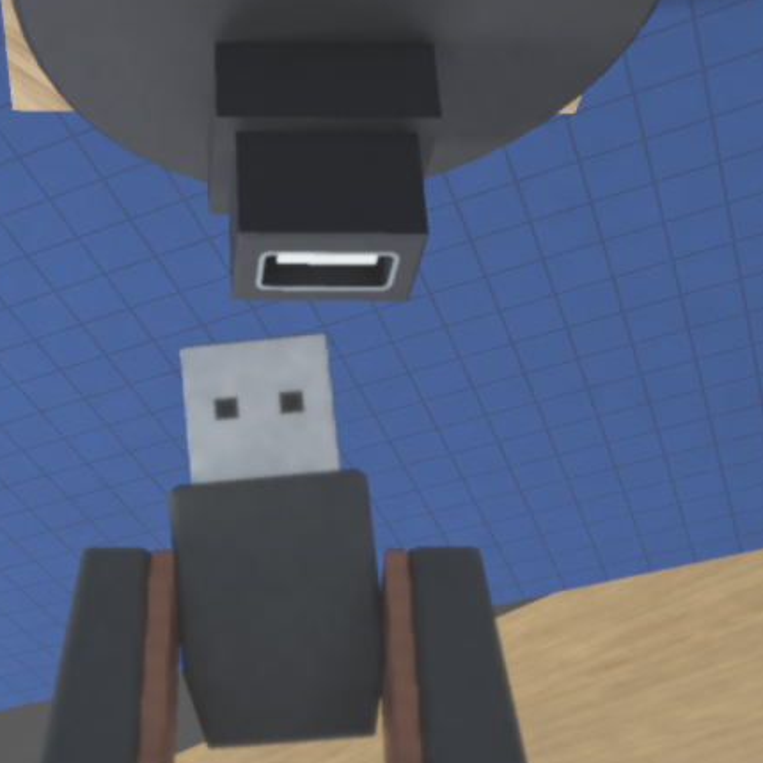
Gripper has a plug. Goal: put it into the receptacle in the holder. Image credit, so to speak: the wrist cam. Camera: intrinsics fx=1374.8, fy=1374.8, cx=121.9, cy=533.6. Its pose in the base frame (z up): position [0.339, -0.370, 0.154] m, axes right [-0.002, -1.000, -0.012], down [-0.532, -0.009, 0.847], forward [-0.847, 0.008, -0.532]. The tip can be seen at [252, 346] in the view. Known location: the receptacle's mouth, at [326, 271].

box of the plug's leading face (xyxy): [179, 330, 326, 362]
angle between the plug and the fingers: 25°
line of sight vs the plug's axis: 72°
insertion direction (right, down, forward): [0.01, -0.90, 0.44]
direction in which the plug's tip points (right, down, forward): [-0.07, -0.98, 0.18]
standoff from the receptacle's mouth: 18.5 mm
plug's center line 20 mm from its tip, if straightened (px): [260, 563]
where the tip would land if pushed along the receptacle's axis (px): [246, 173]

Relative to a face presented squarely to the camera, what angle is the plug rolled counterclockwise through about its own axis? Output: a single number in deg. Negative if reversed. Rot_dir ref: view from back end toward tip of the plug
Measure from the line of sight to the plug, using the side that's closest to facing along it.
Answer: -1

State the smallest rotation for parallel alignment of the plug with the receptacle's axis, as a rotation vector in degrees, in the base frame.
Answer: [-5, 16, 0]

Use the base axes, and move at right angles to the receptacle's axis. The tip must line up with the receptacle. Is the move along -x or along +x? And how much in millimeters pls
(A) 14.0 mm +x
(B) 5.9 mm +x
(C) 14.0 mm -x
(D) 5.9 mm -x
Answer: C

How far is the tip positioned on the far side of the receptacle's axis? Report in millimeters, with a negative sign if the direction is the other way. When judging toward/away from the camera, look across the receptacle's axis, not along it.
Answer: -15.2

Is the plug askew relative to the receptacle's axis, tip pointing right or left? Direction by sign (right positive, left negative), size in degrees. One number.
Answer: -3

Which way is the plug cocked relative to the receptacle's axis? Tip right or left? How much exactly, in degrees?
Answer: 3° left

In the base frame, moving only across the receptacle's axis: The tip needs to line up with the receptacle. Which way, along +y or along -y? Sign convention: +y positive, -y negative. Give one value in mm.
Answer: -9.0

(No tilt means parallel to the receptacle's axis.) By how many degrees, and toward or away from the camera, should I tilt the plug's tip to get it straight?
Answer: 16 degrees, away from the camera.

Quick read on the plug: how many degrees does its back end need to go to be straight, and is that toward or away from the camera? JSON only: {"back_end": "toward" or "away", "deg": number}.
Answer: {"back_end": "toward", "deg": 16}

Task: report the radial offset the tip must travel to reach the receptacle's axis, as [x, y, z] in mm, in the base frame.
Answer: [-14.0, -9.0, -1.4]

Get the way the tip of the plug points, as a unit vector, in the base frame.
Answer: [0.37, 0.08, -0.93]

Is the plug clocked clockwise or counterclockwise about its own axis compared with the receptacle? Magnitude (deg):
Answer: 6° counterclockwise
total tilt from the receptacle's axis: 17°
